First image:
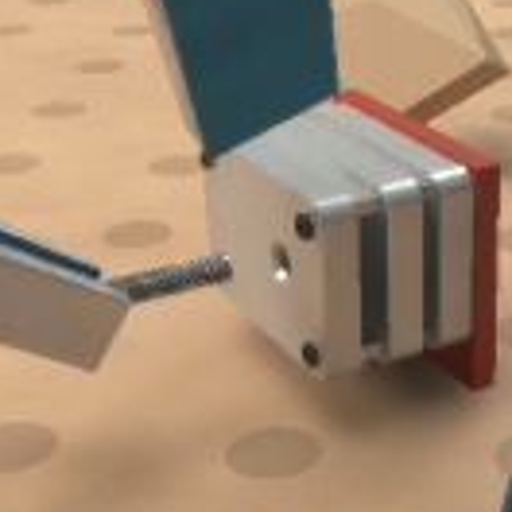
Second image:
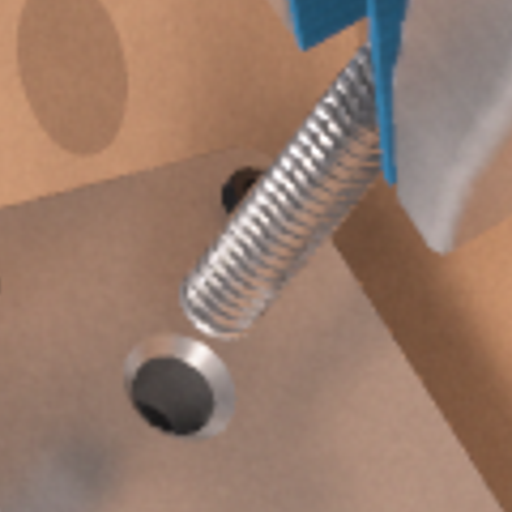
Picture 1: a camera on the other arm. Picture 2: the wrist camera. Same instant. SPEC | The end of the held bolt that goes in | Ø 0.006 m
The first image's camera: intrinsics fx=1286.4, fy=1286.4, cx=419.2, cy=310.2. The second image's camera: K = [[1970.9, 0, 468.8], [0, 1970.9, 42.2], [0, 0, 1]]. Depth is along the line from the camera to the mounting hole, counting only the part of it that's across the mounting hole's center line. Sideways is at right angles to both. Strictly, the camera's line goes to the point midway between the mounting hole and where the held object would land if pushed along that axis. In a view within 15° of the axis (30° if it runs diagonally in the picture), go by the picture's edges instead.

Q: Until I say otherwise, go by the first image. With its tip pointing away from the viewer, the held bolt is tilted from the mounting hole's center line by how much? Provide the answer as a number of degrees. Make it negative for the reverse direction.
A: 0
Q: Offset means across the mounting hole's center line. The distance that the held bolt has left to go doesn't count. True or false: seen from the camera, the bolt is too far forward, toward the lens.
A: True
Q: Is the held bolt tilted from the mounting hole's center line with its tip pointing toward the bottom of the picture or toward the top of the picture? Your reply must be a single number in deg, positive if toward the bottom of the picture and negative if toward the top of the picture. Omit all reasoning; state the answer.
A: 0
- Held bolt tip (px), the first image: (228, 266)
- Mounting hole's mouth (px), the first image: (281, 262)
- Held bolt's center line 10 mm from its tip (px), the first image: (179, 278)
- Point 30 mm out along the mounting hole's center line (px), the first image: (136, 299)
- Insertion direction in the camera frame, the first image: [0.85, -0.24, 0.47]
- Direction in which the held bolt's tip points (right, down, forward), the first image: [0.85, -0.24, 0.47]
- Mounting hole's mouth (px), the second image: (180, 386)
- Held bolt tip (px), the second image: (217, 303)
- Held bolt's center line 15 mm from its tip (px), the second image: (318, 177)
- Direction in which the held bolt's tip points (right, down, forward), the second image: [-0.50, 0.61, 0.62]
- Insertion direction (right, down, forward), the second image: [-0.50, 0.61, 0.62]
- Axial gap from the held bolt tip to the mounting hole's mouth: 11.5 mm
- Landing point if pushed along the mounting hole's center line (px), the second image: (149, 389)
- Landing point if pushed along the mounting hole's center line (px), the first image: (282, 252)
